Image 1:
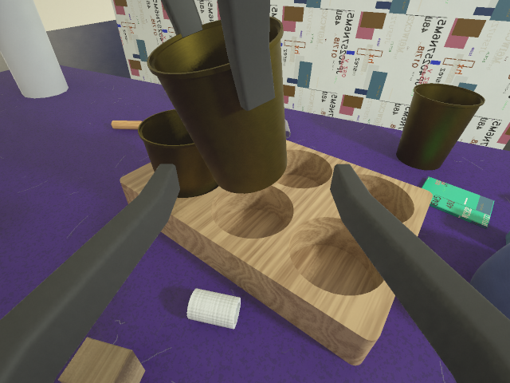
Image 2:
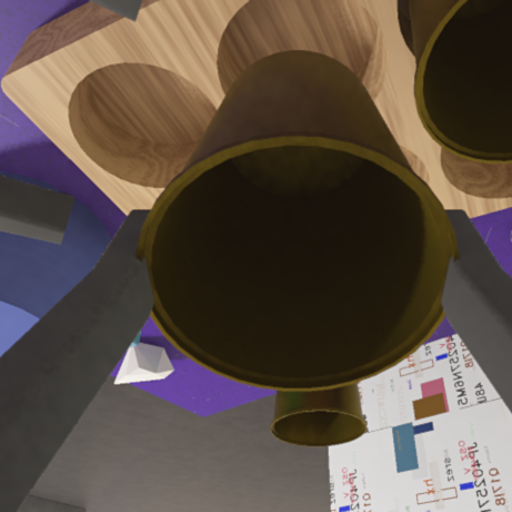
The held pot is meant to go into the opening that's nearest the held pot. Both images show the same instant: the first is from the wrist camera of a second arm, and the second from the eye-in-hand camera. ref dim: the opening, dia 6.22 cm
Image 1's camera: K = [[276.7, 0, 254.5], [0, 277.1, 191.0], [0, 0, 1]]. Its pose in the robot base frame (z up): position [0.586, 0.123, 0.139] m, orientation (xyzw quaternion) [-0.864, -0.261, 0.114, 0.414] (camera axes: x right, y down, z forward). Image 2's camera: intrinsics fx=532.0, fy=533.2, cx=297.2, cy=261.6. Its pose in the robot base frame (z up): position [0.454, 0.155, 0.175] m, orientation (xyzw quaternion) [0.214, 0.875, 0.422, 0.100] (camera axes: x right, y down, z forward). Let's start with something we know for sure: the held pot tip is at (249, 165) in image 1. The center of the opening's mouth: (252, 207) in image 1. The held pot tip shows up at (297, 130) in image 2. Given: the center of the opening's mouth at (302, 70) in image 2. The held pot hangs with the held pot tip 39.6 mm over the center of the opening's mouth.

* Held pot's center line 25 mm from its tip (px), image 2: (297, 167)
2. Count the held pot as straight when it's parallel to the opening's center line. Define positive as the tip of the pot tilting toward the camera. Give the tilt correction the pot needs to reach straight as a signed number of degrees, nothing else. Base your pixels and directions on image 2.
15
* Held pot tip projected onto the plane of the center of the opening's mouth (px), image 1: (249, 210)
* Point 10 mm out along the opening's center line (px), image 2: (302, 86)
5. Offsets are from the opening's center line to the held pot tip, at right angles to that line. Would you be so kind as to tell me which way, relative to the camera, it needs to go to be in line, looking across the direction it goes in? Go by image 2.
Away from the camera
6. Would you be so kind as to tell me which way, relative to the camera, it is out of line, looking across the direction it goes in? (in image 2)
Toward the camera
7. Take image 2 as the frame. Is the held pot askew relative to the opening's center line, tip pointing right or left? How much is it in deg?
0°
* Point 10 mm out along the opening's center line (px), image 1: (252, 197)
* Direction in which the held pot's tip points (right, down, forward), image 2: [0.00, -0.60, 0.80]
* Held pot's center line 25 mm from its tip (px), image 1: (240, 134)
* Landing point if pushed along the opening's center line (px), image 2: (297, 62)
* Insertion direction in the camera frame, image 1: [-0.02, 0.78, 0.63]
